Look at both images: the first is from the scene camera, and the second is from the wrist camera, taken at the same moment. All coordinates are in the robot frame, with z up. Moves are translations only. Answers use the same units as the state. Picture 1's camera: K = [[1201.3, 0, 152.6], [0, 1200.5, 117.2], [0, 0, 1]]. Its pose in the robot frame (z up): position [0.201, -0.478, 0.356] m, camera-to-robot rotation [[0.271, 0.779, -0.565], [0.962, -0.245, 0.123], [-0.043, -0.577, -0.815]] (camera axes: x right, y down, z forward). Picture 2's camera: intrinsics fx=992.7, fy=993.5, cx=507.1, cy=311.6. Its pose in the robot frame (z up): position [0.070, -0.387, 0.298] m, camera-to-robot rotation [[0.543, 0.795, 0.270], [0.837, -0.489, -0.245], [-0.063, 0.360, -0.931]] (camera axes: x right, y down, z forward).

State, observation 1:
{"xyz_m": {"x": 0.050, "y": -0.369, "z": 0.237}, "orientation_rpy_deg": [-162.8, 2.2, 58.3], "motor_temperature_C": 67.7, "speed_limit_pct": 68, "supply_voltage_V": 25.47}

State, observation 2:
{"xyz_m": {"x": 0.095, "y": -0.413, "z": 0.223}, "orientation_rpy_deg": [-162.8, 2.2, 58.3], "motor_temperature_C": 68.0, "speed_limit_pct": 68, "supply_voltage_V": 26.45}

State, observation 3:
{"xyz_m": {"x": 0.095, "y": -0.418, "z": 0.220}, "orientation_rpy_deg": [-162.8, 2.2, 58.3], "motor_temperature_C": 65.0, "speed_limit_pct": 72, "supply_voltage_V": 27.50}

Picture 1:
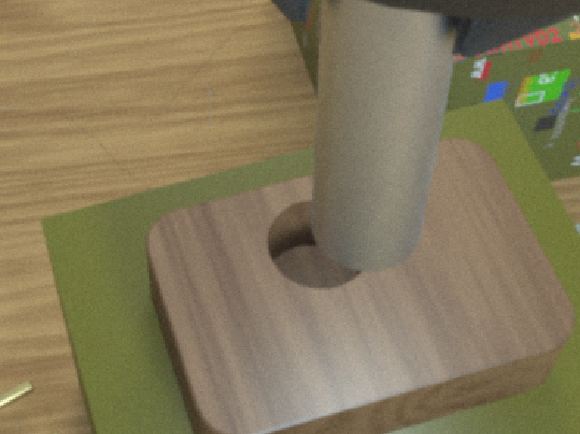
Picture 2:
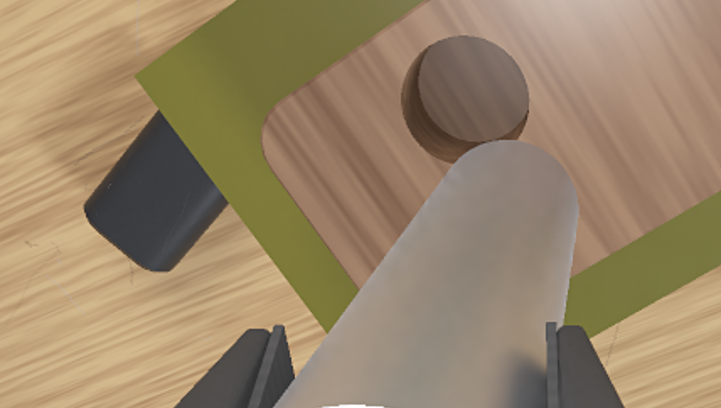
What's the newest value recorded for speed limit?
72%
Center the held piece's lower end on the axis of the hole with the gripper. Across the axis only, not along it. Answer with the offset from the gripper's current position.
{"x": -0.014, "y": -0.002, "z": 0.000}
